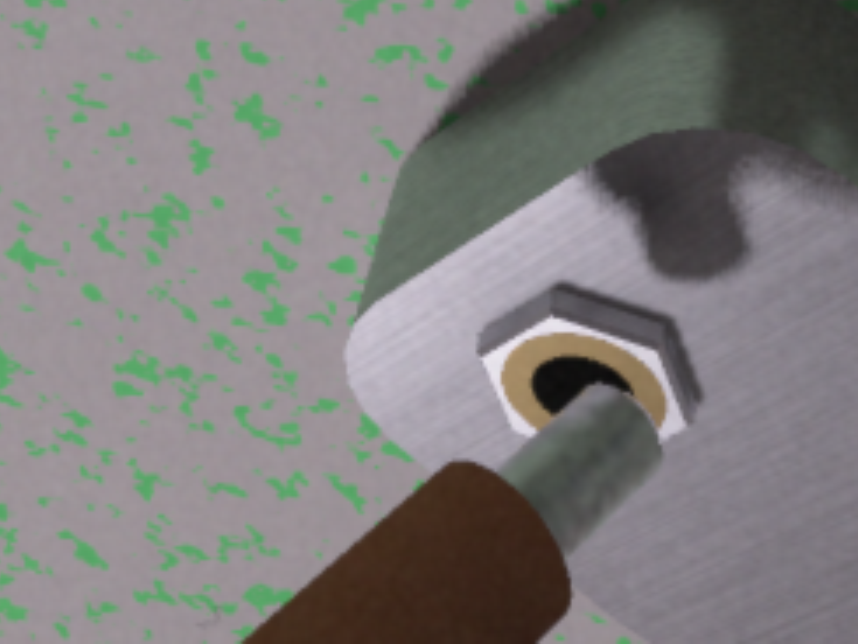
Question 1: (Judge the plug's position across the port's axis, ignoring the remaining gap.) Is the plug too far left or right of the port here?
right
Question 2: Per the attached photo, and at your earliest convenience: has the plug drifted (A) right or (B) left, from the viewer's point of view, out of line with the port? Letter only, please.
A
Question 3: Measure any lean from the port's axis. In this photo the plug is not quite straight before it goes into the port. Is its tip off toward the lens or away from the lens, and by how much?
Away from the lens, 2°
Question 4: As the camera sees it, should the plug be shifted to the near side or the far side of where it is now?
the far side
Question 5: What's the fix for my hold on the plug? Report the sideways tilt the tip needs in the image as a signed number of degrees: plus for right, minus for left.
-30°
